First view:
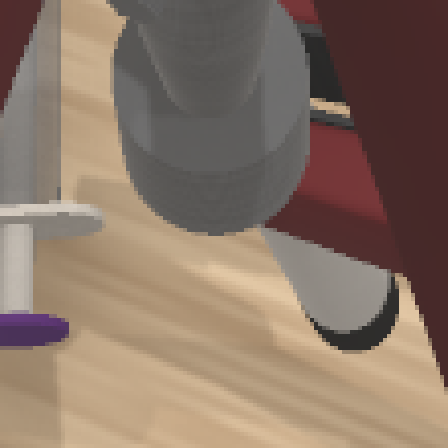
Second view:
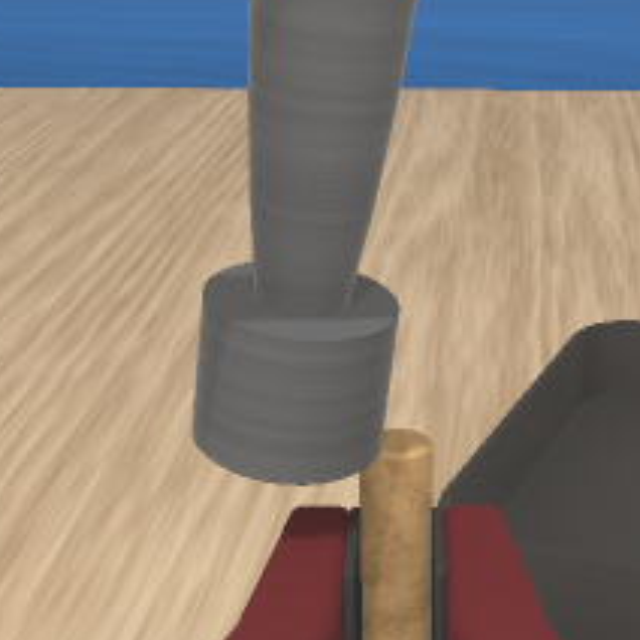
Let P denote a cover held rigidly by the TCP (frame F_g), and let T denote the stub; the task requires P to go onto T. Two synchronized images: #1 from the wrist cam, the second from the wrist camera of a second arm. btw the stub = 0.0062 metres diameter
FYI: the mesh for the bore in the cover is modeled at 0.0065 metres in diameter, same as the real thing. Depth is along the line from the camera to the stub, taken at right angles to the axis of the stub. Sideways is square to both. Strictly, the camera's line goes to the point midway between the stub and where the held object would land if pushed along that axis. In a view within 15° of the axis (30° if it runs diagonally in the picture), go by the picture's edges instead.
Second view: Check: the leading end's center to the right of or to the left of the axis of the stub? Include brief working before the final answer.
Leading end at (287, 437), stub at (396, 440)
Gap along the axis ≈ 1.4 mm
Pushed straight on, it lands at (287, 454)
Its miss has a component of 109.0 px to the left
Scale that way ≈ 12.3 px/mm
Offset = 109.0 / 12.3 = 8.9 mm
So: Left
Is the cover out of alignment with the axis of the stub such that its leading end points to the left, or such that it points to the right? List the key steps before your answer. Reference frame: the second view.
Leading end at (287, 437)
30 mm back along its center line: (325, 76)
If it were straight, that would be at (278, 64)
The difference has a component of 47.2 px to the right
At about 13.52 px/mm, that's 47.2 / 13.52 = 3.5 mm
Its tail end leans asin(3.5 / 30) = 7° that way, so its leading end points to the left
So: Left
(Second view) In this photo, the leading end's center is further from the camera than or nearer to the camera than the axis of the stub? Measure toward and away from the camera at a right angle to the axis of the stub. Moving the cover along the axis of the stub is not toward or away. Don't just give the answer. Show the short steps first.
The second view: leading end at (287, 437), stub at (396, 440)
The first view: leading end at (215, 137), stub at (213, 28)
Let g be the gap along the axis, d the offset away from the second view's camera, and s the offset to the right in the second view
s ≈ -8.9 mm
In the second view it looks 0.3 mm out along the axis: 0.93 g + 0.37 d + 0.01 s = 0.3
In the first view it looks -3.8 mm across the axis (right is positive): -0.76 d + 0.65 s = -3.8
Solving: g = 1.5 mm, d = -2.6 mm
So: Nearer
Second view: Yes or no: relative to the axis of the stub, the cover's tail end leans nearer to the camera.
Yes
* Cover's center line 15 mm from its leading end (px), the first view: (208, 55)
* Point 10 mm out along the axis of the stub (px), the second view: (396, 324)
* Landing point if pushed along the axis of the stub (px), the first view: (219, 143)
